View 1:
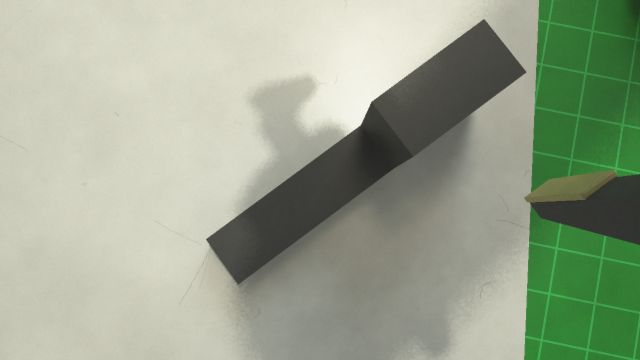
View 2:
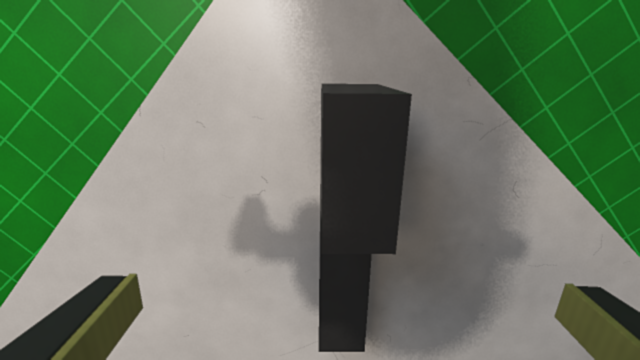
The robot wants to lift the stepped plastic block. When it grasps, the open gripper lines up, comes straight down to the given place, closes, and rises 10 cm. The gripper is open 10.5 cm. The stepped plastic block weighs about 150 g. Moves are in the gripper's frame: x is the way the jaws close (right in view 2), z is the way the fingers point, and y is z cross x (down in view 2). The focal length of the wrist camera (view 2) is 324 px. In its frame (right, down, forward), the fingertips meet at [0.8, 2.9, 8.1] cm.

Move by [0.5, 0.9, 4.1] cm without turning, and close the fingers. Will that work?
No

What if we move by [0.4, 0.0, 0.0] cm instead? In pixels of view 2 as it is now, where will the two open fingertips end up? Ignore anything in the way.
[158, 290] and [574, 299]

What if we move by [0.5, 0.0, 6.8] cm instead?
[231, 191] and [464, 197]

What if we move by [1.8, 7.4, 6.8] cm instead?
[263, 324] and [463, 328]

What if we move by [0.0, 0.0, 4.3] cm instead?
[200, 215] and [479, 222]
